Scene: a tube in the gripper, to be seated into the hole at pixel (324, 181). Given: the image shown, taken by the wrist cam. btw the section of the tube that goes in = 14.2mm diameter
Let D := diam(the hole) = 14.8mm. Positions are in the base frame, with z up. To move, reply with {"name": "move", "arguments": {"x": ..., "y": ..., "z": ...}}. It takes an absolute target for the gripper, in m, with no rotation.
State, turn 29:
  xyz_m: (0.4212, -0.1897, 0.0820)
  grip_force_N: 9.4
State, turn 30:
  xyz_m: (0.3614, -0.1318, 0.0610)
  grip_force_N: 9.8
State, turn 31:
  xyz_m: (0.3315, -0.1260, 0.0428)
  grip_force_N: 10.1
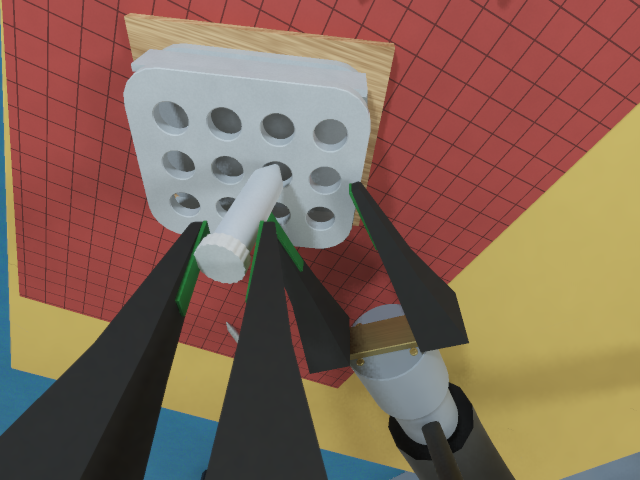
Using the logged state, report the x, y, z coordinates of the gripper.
(0.3315, -0.1260, 0.0428)

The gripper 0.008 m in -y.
{"name": "move", "arguments": {"x": 0.3315, "y": -0.1340, "z": 0.0428}}

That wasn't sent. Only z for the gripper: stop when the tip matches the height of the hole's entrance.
{"name": "move", "arguments": {"x": 0.3315, "y": -0.1260, "z": 0.0361}}

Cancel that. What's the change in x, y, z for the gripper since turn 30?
(-0.0299, 0.0058, -0.0182)
